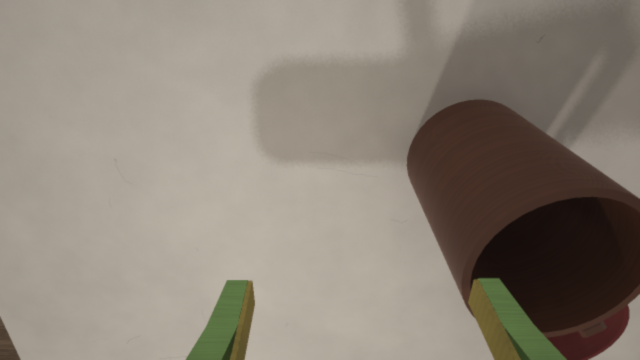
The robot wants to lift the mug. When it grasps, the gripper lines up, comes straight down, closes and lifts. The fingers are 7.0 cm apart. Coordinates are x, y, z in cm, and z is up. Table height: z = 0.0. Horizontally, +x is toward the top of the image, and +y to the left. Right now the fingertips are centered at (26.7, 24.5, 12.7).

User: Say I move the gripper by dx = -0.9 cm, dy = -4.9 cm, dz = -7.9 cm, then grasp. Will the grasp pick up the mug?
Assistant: Yes
